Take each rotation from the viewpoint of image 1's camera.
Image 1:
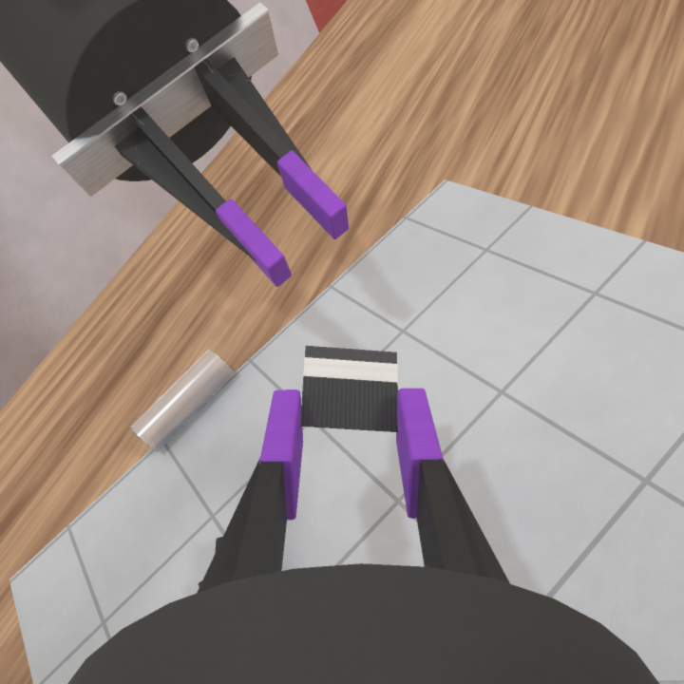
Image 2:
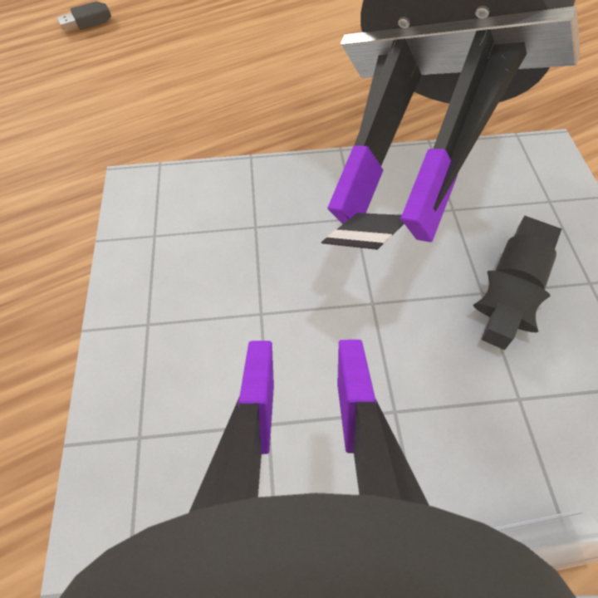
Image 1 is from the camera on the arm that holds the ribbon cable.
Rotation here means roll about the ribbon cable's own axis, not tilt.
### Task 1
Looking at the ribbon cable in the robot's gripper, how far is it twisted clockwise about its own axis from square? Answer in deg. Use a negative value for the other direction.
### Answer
6
